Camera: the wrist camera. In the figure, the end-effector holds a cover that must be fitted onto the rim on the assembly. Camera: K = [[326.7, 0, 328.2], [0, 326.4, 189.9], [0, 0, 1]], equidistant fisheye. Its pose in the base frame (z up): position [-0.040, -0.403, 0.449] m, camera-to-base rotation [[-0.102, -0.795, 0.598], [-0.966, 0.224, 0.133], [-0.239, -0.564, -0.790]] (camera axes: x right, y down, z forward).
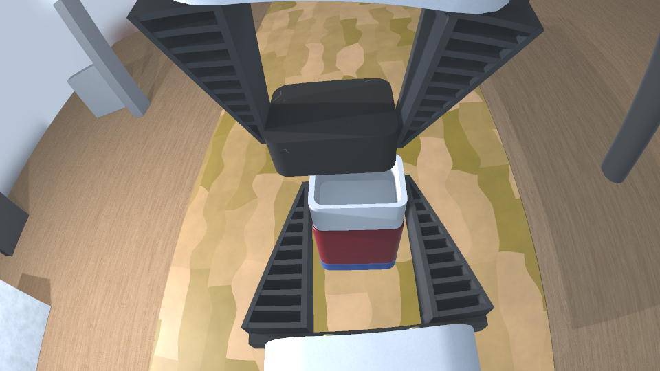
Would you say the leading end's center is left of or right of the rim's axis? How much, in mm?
left, 10 mm
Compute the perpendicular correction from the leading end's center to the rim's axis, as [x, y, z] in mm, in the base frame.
[-3.5, -9.6, -1.6]
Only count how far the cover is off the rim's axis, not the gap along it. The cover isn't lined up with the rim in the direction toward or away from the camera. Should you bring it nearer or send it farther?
Nearer
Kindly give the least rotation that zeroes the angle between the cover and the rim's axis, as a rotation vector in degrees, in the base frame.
[2, -1, 0]
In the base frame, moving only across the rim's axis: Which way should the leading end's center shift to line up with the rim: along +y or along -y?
-y
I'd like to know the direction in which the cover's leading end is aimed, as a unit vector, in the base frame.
[0.00, 0.13, -0.99]
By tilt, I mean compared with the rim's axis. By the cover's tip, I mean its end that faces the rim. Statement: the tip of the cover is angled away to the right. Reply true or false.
true
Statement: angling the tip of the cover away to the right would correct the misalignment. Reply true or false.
false
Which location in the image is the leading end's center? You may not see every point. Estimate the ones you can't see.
x=335, y=142
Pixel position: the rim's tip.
x=357, y=179
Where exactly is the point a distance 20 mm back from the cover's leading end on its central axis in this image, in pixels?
x=330, y=110
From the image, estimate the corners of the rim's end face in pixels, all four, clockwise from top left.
x=311, y=155, x=401, y=153, x=408, y=206, x=307, y=208
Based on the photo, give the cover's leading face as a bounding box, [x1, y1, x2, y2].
[273, 112, 397, 177]
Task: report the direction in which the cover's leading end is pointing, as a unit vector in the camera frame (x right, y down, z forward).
[0.11, 0.59, 0.80]
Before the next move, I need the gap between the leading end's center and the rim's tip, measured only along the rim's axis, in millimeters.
27 mm
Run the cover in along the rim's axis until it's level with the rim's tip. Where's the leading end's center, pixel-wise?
x=338, y=176
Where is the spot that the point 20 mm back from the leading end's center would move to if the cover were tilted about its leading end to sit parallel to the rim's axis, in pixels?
x=332, y=110
